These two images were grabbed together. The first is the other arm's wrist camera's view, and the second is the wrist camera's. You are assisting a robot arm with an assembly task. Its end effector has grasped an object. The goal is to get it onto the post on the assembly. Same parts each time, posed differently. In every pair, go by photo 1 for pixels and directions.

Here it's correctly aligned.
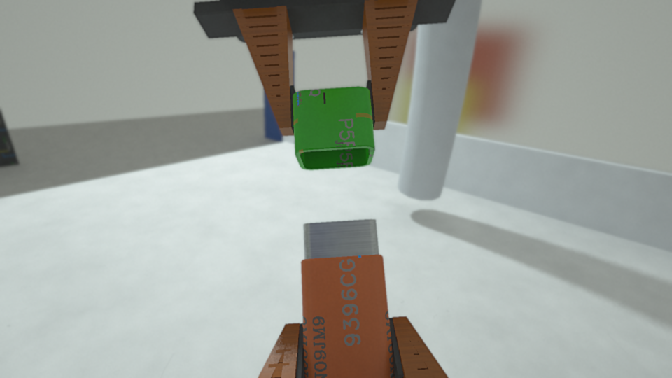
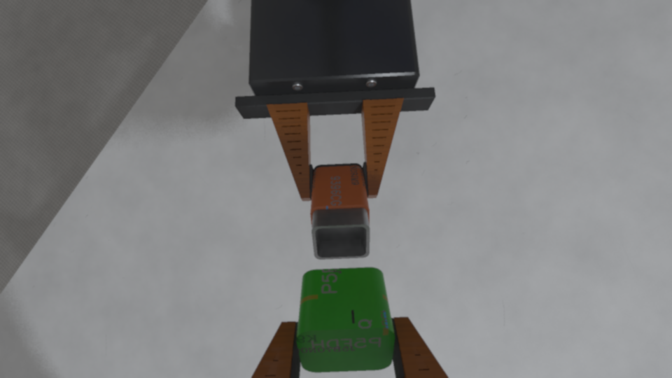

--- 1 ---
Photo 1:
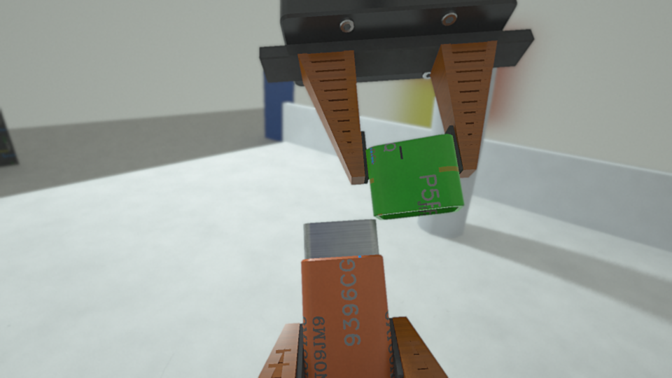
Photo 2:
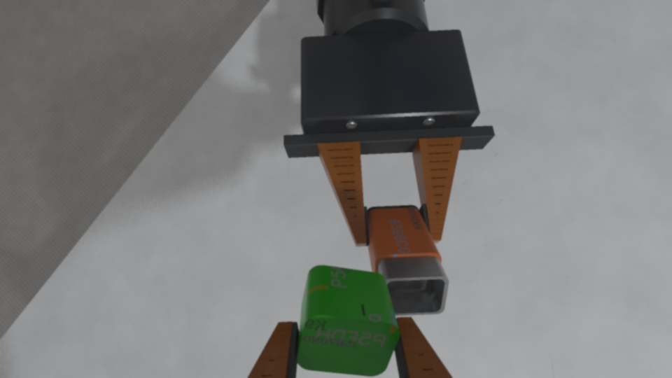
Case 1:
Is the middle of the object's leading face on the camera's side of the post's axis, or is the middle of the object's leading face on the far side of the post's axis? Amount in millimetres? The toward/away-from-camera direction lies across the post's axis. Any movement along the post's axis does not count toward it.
1.3 mm to the camera's side
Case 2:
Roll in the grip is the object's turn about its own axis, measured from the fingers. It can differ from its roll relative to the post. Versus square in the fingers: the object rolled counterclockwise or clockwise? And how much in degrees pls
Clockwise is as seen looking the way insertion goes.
14 degrees clockwise
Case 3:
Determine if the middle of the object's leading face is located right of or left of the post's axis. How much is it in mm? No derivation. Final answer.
24.2 mm right
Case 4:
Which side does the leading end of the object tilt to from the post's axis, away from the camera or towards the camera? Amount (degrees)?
3 degrees away
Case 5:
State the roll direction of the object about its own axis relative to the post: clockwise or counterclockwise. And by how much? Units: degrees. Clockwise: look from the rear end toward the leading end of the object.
14 degrees clockwise
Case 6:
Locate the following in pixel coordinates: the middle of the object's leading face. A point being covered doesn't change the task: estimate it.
(417, 213)
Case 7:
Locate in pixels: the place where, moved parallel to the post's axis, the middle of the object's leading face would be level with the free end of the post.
(418, 217)

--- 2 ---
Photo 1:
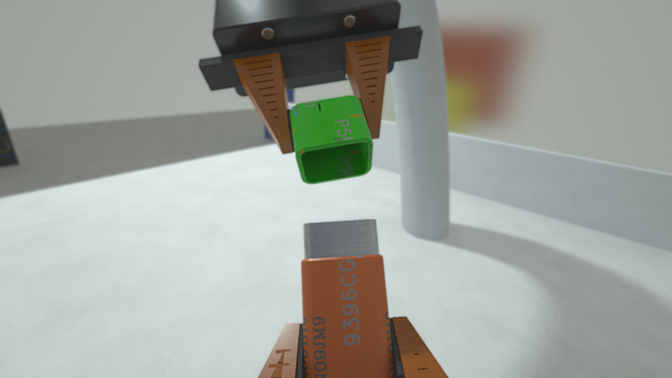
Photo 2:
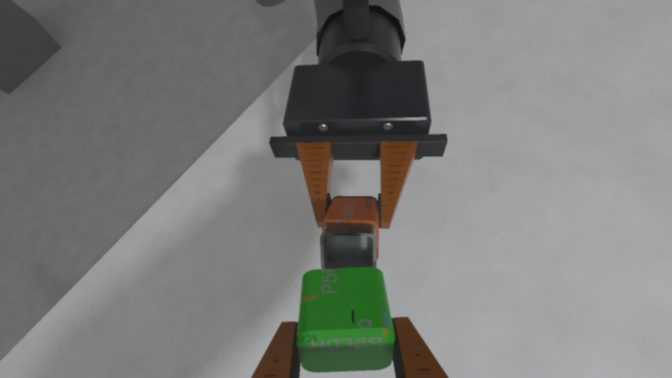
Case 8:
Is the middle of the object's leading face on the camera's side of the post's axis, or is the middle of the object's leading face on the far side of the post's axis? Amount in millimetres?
1.9 mm to the far side
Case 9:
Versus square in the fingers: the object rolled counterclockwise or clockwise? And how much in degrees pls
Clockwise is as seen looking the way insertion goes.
0 degrees
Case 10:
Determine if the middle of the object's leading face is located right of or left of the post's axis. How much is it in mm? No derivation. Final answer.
0.0 mm
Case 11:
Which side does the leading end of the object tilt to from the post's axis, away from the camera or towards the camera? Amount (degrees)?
18 degrees towards
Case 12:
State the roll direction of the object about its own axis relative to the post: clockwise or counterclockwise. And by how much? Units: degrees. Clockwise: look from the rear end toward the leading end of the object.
0 degrees
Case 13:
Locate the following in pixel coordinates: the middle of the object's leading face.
(335, 163)
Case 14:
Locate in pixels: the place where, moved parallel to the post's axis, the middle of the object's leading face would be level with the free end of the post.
(339, 225)

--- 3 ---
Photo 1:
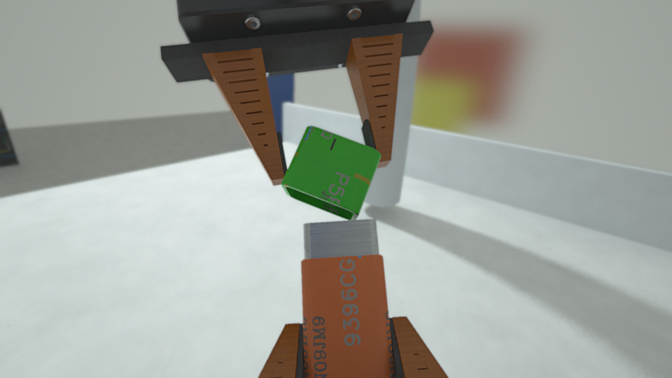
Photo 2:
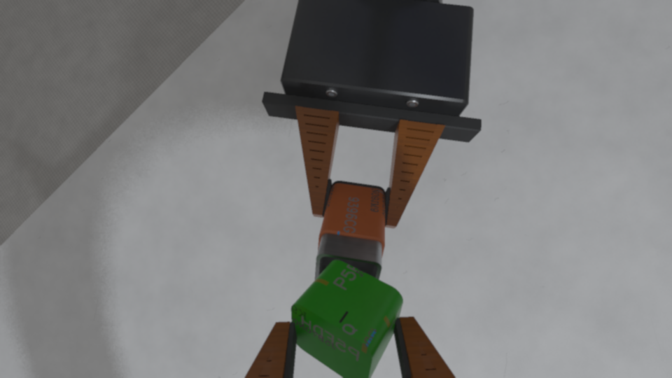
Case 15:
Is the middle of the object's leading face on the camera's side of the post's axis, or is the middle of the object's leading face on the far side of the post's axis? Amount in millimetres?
0.1 mm to the far side
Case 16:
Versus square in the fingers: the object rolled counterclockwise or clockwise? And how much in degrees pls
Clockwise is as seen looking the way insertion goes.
6 degrees clockwise
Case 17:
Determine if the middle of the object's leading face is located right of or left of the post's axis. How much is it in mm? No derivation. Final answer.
5.9 mm left
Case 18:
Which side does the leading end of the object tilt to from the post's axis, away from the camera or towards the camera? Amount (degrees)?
0 degrees
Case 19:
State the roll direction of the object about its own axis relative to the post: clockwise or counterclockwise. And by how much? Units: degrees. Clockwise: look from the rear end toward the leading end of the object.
2 degrees counterclockwise
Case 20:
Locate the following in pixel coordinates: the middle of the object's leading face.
(319, 204)
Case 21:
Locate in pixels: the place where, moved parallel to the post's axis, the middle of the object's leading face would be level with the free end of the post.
(320, 225)

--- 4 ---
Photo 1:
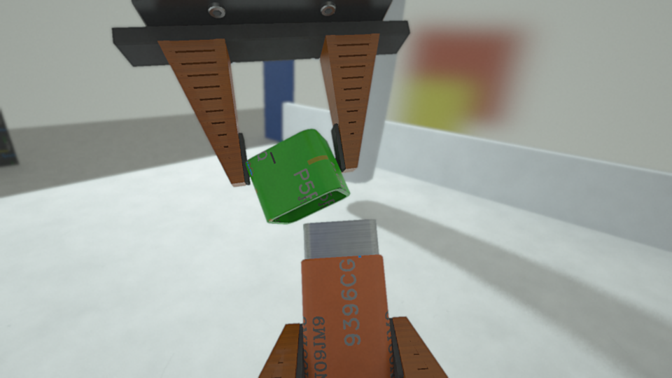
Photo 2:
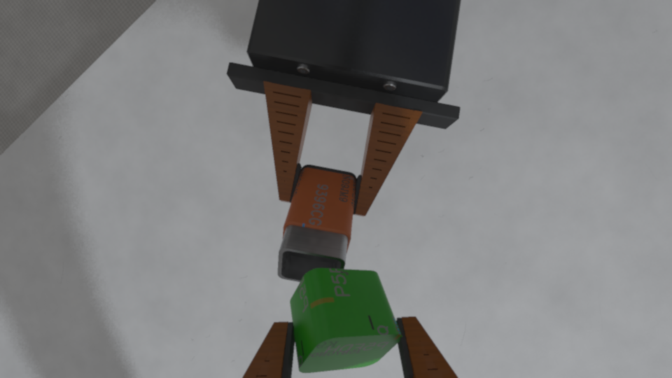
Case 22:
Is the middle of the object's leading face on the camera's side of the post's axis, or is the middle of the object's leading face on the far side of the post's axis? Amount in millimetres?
0.2 mm to the camera's side
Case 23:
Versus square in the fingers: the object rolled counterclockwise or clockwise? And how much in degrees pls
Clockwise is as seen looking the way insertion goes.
26 degrees clockwise
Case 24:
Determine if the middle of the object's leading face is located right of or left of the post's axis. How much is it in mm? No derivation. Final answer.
8.7 mm left
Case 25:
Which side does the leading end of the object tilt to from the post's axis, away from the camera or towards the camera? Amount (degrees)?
1 degree towards
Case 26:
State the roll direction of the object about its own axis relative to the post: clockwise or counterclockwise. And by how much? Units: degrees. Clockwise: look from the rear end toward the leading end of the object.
14 degrees clockwise
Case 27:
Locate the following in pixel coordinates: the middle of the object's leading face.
(311, 208)
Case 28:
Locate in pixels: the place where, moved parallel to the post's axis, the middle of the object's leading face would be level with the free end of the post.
(312, 226)

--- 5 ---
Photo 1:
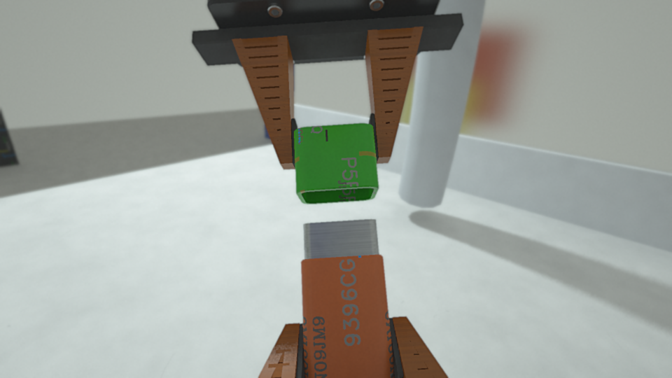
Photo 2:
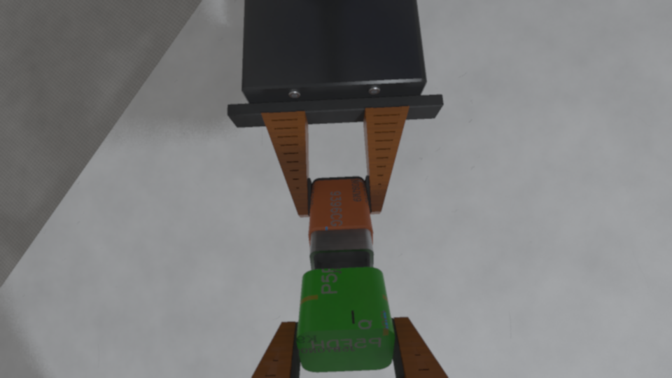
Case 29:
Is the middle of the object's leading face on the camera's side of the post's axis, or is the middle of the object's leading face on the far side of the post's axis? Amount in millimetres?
0.1 mm to the far side
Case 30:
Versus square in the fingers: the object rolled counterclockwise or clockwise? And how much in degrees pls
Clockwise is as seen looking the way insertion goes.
0 degrees
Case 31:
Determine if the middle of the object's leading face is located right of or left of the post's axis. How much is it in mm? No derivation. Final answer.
0.0 mm
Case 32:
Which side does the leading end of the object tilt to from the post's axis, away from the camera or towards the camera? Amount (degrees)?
0 degrees
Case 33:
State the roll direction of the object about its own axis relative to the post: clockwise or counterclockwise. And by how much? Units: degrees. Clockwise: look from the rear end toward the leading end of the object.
0 degrees
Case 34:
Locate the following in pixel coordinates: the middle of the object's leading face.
(337, 196)
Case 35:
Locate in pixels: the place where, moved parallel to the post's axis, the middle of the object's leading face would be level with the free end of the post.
(339, 224)
